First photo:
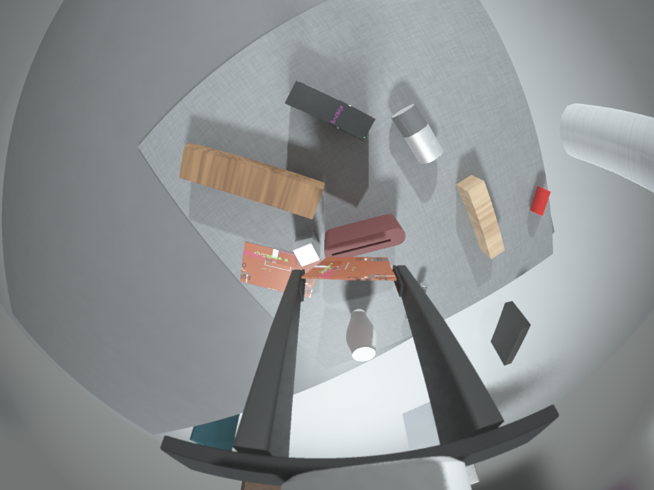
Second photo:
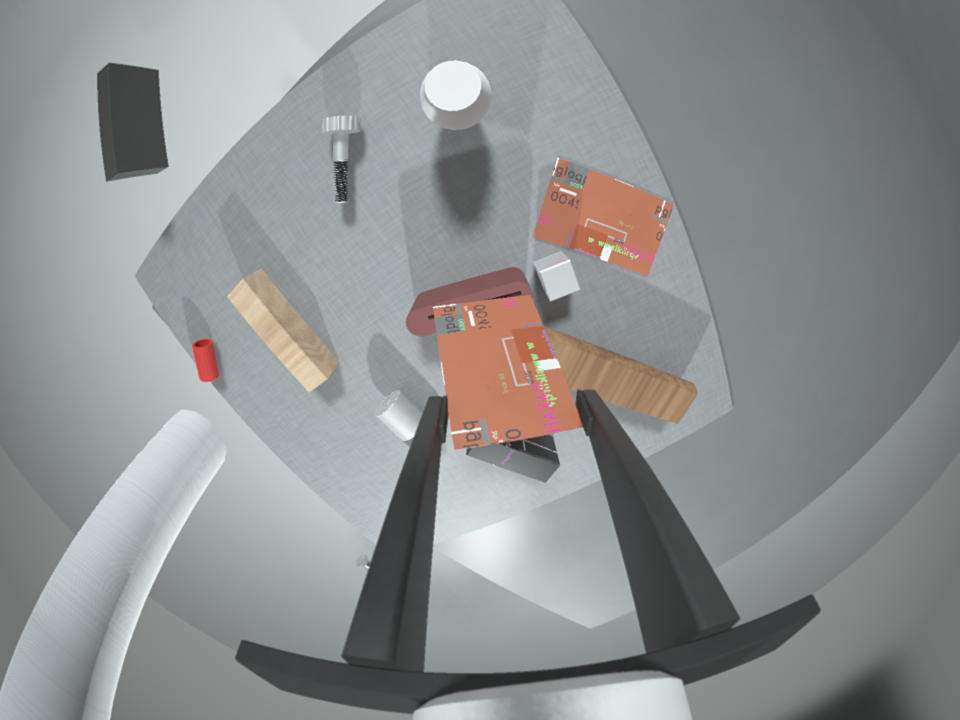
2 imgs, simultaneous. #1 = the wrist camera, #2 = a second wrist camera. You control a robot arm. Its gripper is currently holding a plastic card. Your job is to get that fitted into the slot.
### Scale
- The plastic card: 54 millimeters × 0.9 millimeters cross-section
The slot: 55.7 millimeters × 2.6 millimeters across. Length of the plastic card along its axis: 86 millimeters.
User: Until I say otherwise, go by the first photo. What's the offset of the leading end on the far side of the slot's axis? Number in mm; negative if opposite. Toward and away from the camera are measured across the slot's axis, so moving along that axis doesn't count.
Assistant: 4.0

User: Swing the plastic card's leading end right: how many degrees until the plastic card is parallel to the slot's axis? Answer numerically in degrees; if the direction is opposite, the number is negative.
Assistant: -4

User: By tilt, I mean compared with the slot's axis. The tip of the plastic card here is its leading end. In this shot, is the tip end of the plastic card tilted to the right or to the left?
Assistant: It's tilted to the right.

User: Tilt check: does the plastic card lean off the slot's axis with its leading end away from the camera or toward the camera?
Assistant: away

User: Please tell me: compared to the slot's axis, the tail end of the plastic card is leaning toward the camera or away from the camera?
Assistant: toward

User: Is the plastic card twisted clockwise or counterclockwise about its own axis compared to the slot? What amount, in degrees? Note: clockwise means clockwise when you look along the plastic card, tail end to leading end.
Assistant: clockwise, 14 degrees
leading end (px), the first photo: (356, 257)
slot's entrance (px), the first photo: (361, 247)
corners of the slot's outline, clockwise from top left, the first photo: (331, 253), (390, 238), (391, 241), (332, 256)
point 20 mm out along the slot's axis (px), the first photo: (364, 258)
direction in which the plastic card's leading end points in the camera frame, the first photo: [0.17, -0.09, 0.98]
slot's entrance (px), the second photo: (474, 305)
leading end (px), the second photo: (482, 301)
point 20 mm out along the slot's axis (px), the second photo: (473, 317)
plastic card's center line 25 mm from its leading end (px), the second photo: (491, 332)
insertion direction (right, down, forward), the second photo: [0.00, -0.46, 0.89]
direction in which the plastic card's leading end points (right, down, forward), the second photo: [-0.18, -0.74, 0.65]
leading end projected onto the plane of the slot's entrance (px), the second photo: (482, 296)
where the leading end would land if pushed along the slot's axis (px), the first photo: (355, 252)
